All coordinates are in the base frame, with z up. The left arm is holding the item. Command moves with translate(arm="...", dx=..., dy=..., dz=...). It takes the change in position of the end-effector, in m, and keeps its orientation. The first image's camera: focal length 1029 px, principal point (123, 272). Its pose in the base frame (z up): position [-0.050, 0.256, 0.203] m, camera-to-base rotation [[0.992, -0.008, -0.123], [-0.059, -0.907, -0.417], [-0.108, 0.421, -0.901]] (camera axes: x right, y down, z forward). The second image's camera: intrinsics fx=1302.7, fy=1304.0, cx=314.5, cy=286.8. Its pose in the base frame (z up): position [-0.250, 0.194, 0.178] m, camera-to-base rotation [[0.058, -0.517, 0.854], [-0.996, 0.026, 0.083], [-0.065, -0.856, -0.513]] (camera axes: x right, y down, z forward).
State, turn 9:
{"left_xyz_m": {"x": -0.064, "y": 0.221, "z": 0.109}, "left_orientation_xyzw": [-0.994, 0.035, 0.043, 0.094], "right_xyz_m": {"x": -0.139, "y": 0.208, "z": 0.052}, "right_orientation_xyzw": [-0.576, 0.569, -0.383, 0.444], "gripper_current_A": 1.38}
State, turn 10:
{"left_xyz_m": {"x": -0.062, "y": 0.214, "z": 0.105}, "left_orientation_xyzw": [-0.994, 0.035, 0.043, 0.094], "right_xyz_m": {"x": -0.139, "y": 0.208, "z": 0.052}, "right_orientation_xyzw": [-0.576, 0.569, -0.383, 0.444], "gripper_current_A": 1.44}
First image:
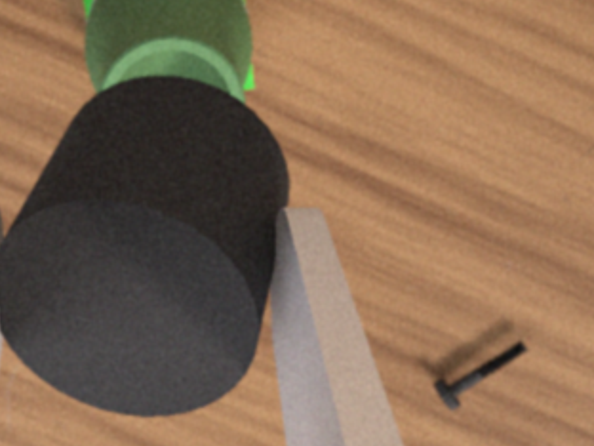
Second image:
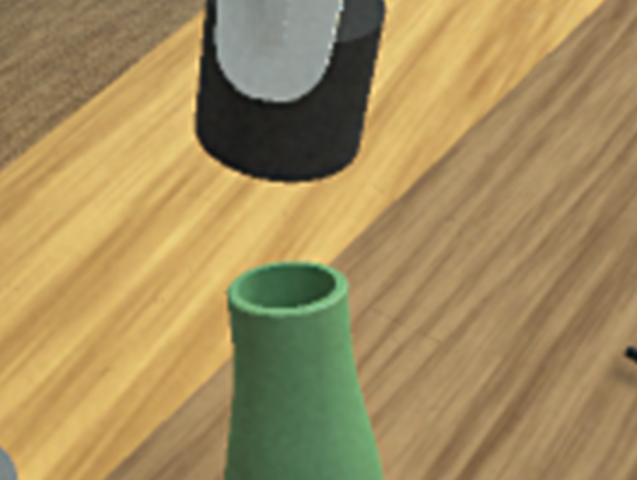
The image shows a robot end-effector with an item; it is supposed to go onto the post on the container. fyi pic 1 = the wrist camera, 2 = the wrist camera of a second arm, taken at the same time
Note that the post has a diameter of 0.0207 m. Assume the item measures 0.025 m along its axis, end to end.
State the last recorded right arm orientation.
[-0.576, 0.569, -0.383, 0.444]
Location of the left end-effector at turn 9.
{"x": -0.064, "y": 0.221, "z": 0.109}
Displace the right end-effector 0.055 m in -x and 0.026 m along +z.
translate(arm="right", dx=-0.055, dy=0.000, dz=0.026)
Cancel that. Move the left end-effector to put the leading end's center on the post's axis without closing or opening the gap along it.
translate(arm="left", dx=0.000, dy=0.001, dz=0.000)
